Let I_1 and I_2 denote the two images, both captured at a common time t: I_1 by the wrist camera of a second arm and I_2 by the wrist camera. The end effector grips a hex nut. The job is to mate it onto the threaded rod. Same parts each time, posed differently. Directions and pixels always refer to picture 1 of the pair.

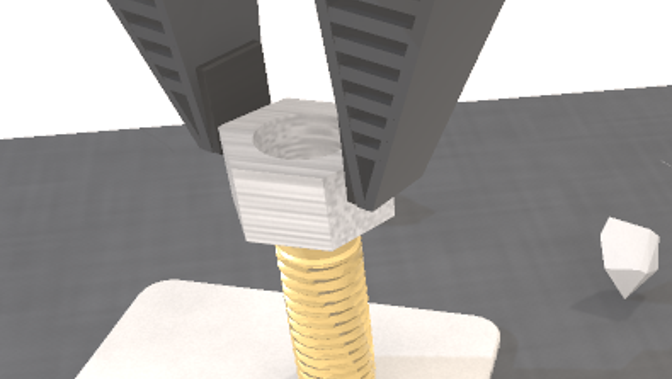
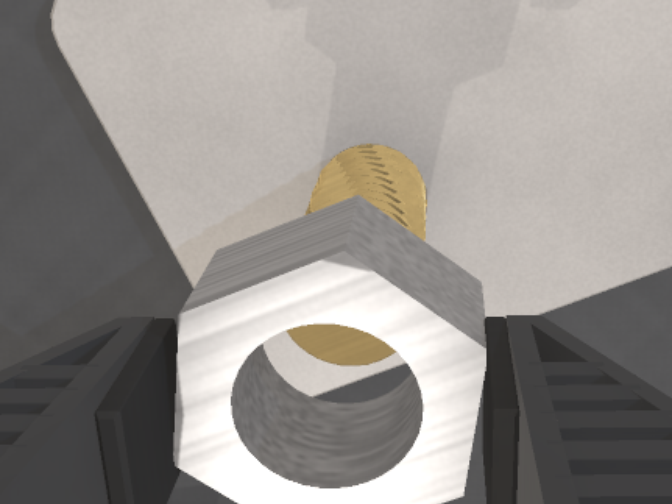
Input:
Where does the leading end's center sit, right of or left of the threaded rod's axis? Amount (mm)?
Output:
0 mm
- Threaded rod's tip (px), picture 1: [317, 237]

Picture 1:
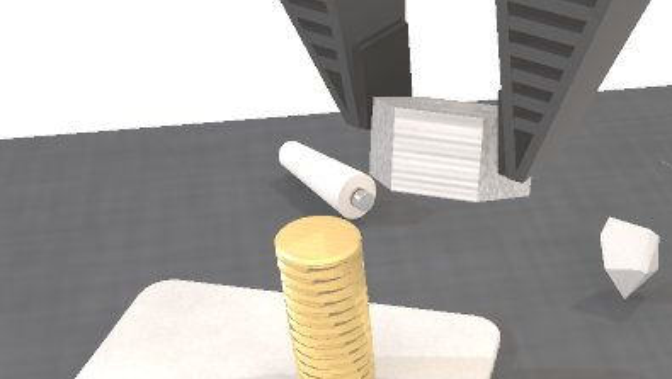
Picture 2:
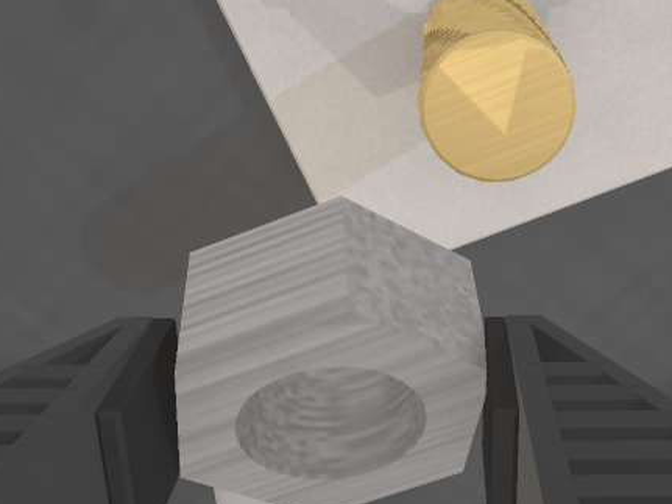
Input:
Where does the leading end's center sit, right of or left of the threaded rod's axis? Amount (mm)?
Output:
30 mm right
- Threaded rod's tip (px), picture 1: [317, 237]
